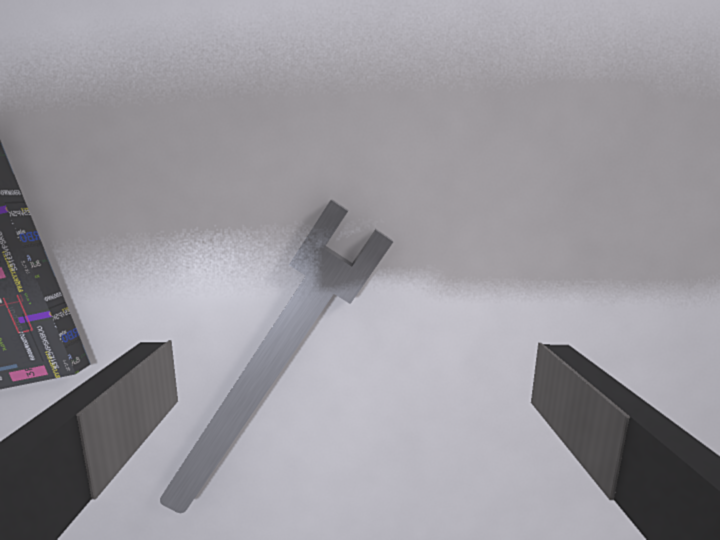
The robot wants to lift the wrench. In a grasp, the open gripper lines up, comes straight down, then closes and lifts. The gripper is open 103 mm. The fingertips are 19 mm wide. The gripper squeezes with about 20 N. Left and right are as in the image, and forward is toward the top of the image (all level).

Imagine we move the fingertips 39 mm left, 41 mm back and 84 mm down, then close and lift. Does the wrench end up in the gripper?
No.
